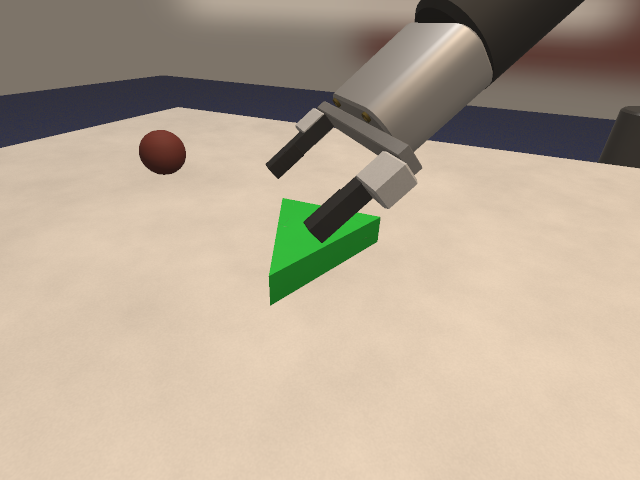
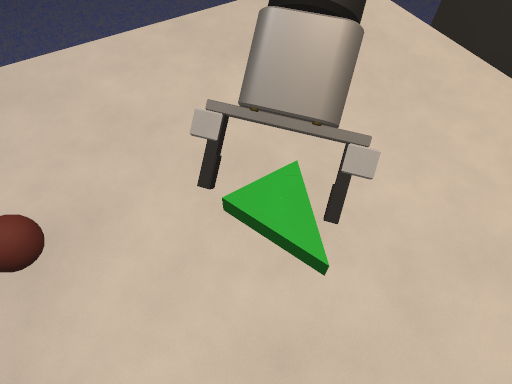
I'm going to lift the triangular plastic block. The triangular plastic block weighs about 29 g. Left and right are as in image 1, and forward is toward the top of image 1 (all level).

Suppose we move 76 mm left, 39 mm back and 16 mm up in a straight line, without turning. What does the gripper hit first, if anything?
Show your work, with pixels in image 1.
Path of the gripper's tip: (288, 197) to (78, 193)
Height above the table: 29 mm to 45 mm
Nothing is in the way.
Answer: Nothing
